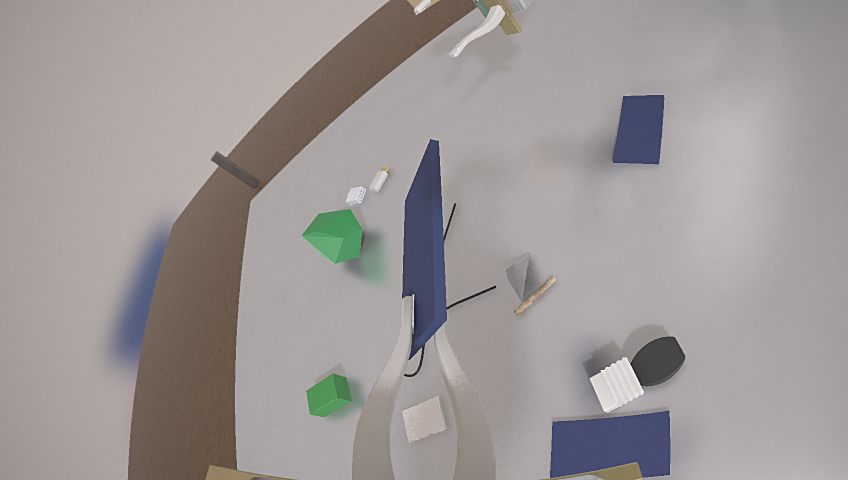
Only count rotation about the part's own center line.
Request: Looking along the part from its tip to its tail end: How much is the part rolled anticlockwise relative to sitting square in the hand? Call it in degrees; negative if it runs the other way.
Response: 17
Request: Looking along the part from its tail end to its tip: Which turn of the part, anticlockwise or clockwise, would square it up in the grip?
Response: anticlockwise
